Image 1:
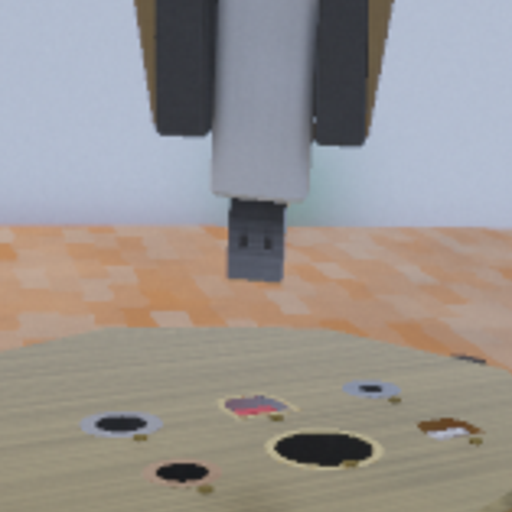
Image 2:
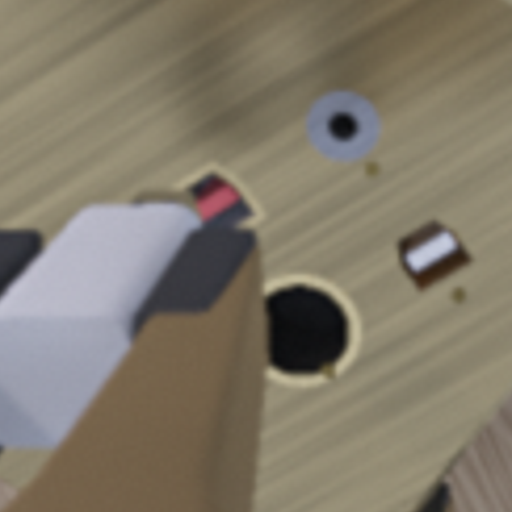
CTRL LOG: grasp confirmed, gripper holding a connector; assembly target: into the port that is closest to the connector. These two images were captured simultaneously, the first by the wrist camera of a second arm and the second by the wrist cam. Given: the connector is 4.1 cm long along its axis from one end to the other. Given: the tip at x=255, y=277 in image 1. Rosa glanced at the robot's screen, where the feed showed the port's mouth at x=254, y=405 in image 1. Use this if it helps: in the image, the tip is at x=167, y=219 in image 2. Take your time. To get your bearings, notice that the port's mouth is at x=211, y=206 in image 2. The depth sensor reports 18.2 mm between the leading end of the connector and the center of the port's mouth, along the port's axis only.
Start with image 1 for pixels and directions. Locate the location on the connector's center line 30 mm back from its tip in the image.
x=267, y=65
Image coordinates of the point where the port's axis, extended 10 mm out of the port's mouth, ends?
x=255, y=340
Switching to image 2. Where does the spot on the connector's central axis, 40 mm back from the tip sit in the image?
x=55, y=377
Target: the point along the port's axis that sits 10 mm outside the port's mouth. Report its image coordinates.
x=191, y=235
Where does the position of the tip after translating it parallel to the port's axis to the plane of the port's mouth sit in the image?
x=205, y=168
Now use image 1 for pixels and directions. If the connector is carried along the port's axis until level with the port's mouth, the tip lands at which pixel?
x=254, y=394
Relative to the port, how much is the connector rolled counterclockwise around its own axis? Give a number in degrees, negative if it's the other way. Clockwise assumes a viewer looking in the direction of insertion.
-32
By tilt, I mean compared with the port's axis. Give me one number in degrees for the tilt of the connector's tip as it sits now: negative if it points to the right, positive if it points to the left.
+2°
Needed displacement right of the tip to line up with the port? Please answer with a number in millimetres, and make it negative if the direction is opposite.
0.1
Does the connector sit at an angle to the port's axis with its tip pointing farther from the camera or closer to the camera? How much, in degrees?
Closer, 1°
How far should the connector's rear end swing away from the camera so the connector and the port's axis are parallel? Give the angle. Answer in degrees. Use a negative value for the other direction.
-1
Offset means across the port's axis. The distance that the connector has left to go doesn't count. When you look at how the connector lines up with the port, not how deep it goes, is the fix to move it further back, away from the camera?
No
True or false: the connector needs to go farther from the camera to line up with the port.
False
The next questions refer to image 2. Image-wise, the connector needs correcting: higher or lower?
Lower
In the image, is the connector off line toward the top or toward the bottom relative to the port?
Toward the top
